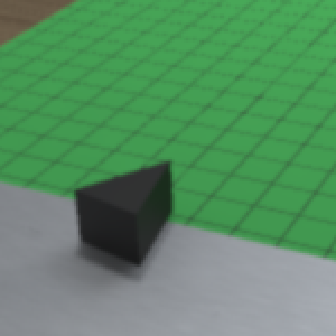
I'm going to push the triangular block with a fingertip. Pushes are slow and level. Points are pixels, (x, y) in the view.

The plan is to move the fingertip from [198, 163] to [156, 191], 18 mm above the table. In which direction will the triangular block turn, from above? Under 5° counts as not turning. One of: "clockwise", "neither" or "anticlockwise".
neither
